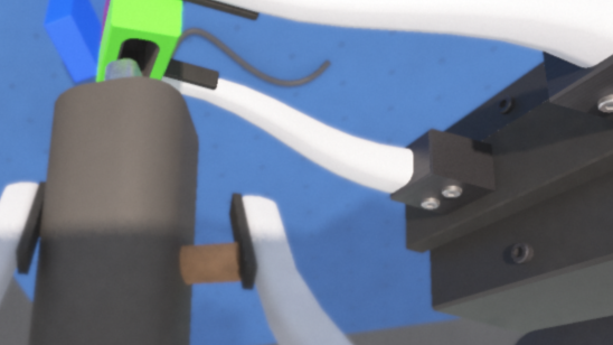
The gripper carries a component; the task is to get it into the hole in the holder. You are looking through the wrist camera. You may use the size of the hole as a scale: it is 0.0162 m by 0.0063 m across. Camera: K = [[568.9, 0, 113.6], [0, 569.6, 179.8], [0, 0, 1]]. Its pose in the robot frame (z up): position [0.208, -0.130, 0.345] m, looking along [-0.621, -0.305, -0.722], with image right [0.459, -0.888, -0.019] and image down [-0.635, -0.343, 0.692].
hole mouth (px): (134, 66)
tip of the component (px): (131, 86)
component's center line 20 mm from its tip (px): (124, 175)
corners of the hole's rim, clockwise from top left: (125, 38), (158, 43), (141, 90), (112, 85)
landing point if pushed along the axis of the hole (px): (133, 57)
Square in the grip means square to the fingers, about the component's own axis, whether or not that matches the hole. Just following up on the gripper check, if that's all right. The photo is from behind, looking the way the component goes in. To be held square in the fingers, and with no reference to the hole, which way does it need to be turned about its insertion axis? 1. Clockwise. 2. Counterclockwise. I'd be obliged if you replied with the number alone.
1
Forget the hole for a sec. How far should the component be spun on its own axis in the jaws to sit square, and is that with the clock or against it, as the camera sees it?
18 degrees with the clock
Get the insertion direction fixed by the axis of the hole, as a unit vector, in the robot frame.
[0.36, 0.12, -0.93]
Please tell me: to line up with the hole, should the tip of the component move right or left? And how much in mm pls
right, 0.2 mm
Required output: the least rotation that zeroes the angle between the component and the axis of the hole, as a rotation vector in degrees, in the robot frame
[3, -6, 0]
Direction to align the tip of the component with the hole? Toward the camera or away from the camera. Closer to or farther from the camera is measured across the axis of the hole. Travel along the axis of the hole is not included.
away
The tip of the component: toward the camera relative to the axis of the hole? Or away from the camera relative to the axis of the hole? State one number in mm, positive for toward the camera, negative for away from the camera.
2.8
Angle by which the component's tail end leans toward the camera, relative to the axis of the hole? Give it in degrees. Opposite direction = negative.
7
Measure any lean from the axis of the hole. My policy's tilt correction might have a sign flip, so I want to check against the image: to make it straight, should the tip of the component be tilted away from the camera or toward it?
The tip should be tilted toward the camera.
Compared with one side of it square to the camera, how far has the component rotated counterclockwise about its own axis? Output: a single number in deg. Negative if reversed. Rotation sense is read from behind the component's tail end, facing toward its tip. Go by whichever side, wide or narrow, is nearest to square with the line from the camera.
20
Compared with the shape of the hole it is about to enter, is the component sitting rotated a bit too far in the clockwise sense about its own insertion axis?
No
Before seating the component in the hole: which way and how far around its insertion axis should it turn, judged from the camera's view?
clockwise 28°
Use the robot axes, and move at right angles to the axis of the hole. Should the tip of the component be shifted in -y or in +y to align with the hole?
-y
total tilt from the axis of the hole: 7°
